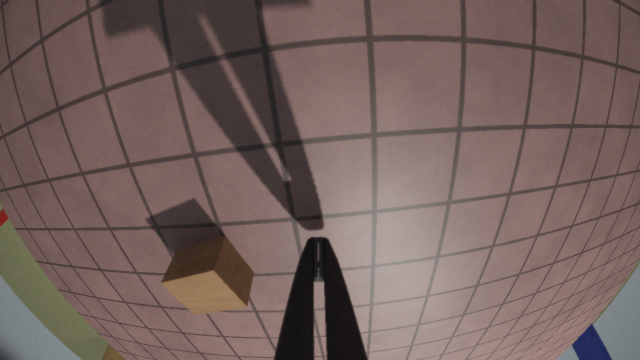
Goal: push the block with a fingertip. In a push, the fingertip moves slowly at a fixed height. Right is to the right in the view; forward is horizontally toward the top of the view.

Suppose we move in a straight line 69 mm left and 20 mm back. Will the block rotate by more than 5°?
Yes.

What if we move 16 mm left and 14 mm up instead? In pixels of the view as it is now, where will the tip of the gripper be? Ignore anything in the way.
(289, 256)
